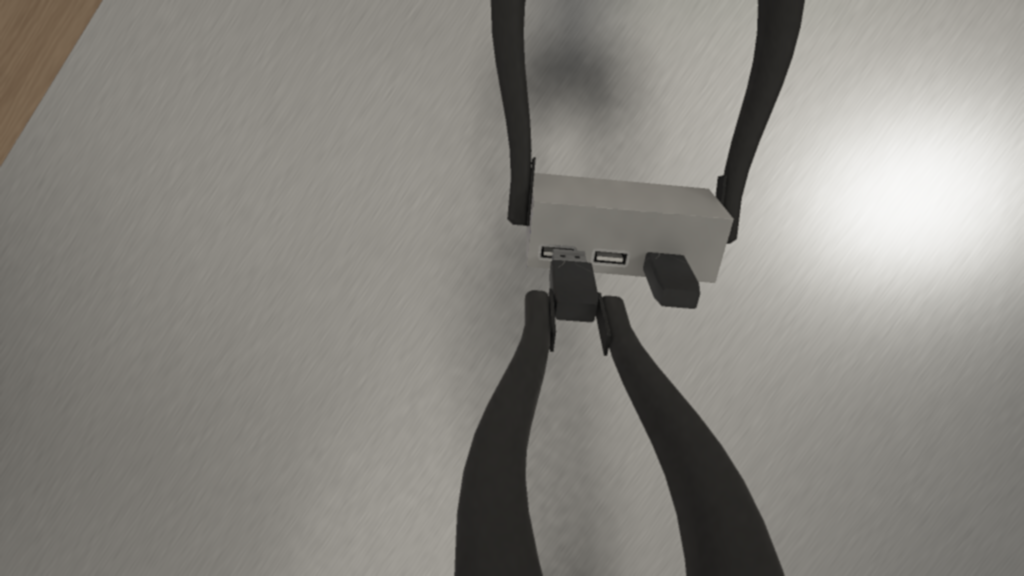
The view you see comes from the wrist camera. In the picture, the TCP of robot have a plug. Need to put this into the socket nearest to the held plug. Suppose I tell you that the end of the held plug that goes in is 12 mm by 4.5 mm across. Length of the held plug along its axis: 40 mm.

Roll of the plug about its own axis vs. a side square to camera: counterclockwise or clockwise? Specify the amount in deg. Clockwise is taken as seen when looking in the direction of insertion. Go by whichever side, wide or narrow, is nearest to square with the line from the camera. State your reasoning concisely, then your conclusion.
Across its tip, its midline runs from (552, 253) to (584, 256)
Square to the camera, that would run from (552, 257) to (584, 252)
So it's rolled about 14° clockwise
So: Clockwise, 14 deg
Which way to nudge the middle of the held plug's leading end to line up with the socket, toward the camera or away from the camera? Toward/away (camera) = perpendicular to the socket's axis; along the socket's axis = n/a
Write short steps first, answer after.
Tip at (568, 255), socket at (557, 253)
Gap along the axis ≈ 0.8 mm
Pushed straight in, it lands at (568, 254)
Its miss has a component of 2.5 px away from the camera
Scale that way ≈ 2.42 px/mm
Offset = 2.5 / 2.42 = 1.0 mm
So: Toward
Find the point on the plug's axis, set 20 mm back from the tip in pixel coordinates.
(571, 281)
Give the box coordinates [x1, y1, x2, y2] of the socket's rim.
[540, 246, 574, 260]
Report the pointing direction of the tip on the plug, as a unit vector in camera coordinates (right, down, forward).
[0.02, -0.50, 0.87]
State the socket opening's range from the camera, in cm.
22.7 cm
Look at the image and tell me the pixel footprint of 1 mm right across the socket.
2.7
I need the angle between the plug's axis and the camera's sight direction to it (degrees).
27 deg
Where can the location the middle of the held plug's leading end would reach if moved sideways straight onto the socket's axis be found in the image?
(557, 254)
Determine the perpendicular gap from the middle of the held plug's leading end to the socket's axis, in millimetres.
4.1 mm
